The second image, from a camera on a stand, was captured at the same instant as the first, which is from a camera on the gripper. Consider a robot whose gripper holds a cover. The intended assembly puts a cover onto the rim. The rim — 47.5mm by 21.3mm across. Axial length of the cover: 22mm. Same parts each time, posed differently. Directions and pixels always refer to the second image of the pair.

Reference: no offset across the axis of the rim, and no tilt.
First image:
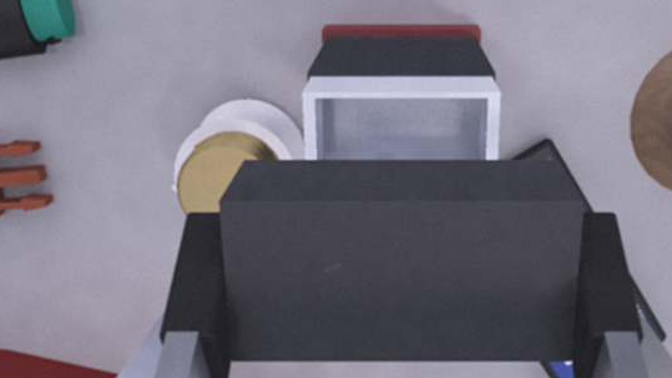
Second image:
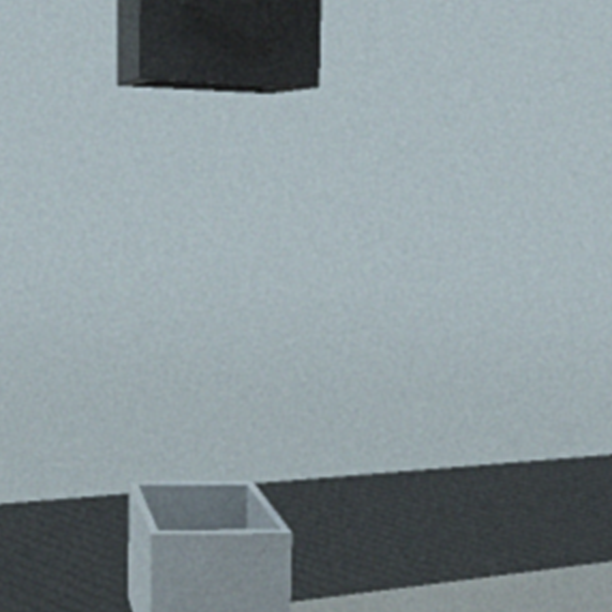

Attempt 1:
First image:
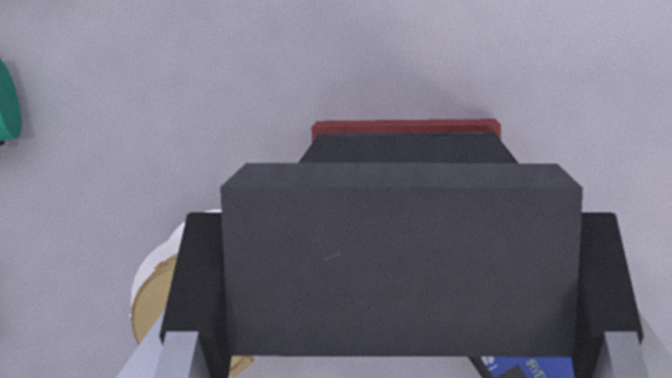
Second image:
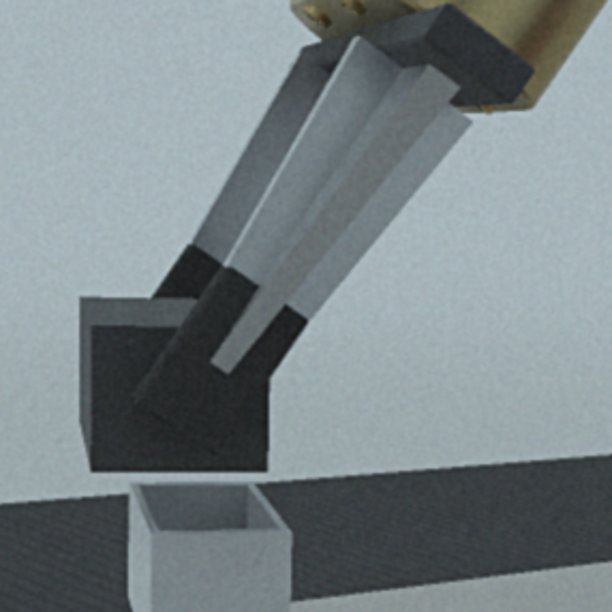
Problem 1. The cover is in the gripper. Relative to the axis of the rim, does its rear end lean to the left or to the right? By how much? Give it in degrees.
0°
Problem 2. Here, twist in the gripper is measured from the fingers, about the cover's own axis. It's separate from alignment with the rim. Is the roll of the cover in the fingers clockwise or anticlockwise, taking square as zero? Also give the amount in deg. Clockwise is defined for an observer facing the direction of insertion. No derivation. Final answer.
0°
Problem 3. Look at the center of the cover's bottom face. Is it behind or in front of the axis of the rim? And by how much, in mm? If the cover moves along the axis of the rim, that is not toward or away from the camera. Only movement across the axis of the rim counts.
2 mm in front
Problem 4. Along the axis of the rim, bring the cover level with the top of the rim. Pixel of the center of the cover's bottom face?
(167, 507)

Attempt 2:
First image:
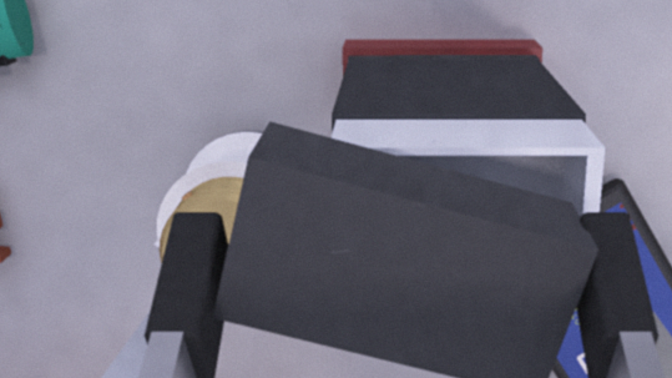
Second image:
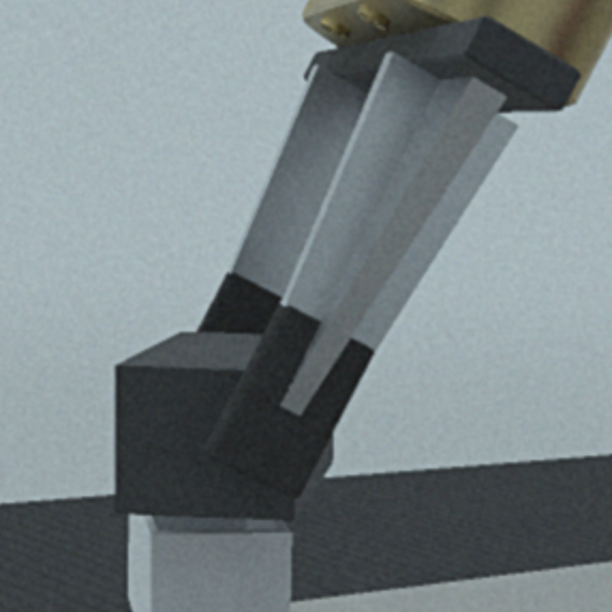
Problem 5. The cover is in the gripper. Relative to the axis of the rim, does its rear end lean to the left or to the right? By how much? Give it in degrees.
0°
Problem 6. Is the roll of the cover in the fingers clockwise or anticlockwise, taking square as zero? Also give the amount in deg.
16° clockwise
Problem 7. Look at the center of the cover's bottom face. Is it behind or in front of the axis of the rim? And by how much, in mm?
11 mm in front
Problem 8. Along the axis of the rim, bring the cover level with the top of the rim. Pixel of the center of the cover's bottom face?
(232, 518)

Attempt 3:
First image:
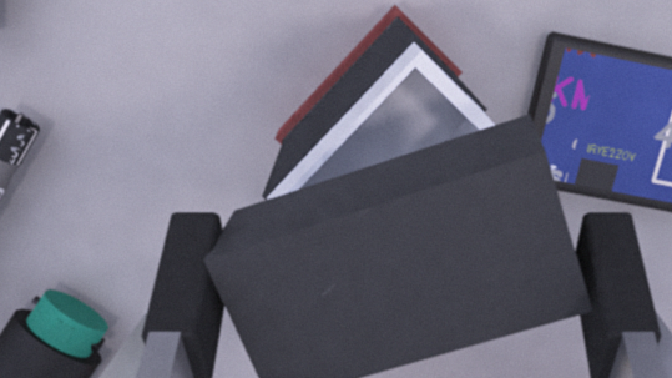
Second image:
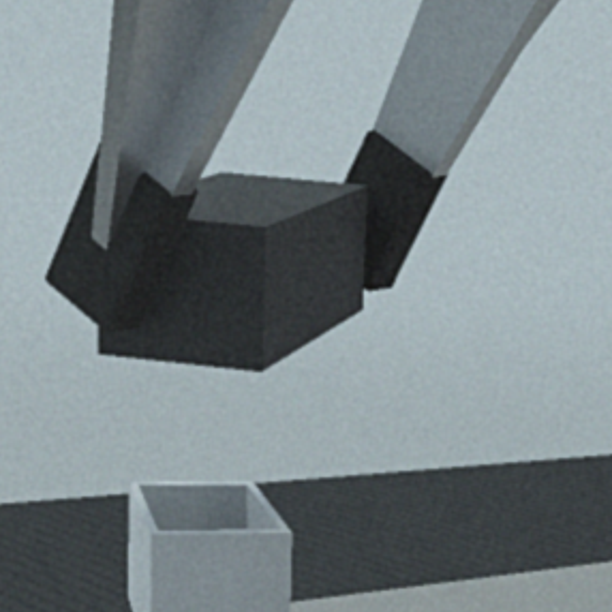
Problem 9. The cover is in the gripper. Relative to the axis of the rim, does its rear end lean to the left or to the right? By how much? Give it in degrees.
0°
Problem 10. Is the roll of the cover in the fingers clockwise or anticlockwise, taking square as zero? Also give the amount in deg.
19° anticlockwise
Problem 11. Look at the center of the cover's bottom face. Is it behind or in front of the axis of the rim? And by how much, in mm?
1 mm behind
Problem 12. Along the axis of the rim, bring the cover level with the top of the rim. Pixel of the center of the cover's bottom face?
(236, 505)

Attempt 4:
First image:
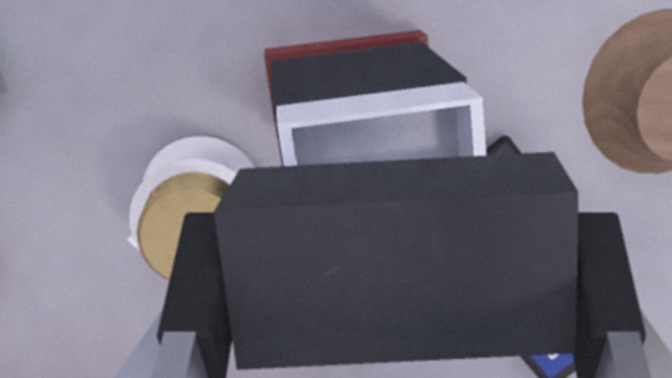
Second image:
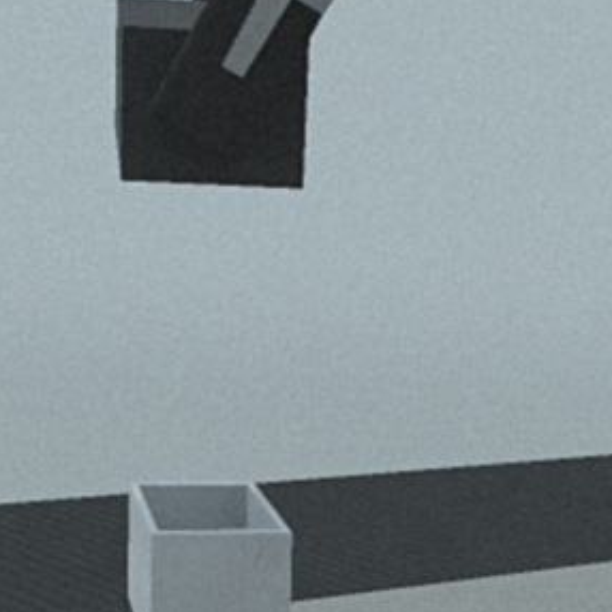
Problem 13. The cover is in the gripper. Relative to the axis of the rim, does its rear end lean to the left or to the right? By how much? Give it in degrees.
1° right
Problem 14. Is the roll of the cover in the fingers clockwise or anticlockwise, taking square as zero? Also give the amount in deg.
3° anticlockwise
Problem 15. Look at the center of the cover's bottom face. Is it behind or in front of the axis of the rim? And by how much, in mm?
5 mm in front
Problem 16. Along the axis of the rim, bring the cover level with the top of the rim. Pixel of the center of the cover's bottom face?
(198, 510)
